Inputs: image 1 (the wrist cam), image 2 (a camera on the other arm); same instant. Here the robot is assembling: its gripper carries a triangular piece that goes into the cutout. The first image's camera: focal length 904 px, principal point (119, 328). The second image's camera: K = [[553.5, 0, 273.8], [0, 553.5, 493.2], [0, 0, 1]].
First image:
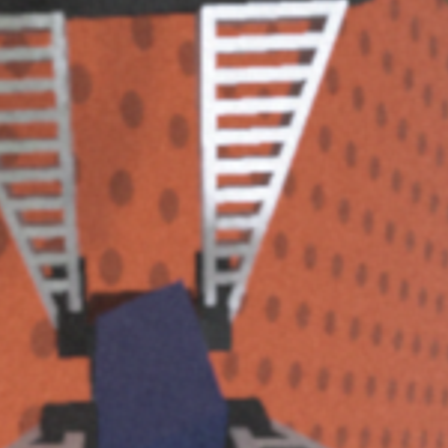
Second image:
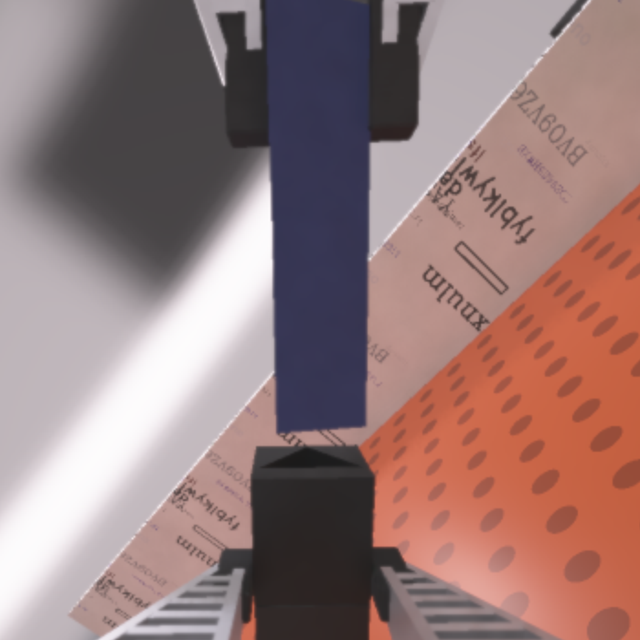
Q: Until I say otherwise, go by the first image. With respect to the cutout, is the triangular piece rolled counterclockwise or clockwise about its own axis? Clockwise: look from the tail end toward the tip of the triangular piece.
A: counterclockwise
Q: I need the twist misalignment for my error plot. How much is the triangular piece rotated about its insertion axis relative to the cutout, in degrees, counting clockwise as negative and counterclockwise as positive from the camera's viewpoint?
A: 23°
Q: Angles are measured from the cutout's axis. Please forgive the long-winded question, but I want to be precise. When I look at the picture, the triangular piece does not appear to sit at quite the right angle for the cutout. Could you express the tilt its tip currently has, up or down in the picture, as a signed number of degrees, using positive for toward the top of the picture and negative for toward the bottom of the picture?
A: +5°
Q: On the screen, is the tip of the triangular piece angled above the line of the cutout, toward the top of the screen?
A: Yes
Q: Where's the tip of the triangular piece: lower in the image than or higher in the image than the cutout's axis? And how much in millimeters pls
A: higher, 19.1 mm
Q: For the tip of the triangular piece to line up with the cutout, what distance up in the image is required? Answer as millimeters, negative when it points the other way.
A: -19.1
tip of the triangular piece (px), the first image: (150, 321)
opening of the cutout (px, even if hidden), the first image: (148, 388)
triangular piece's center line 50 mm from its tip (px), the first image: (165, 404)
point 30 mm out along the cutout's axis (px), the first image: (154, 428)
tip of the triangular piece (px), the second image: (310, 427)
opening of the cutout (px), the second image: (309, 460)
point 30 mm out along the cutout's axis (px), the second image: (309, 338)
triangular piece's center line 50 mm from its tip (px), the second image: (307, 171)
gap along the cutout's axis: 12.2 mm
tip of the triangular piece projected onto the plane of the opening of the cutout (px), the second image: (309, 481)
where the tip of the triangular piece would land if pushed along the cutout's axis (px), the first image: (148, 310)
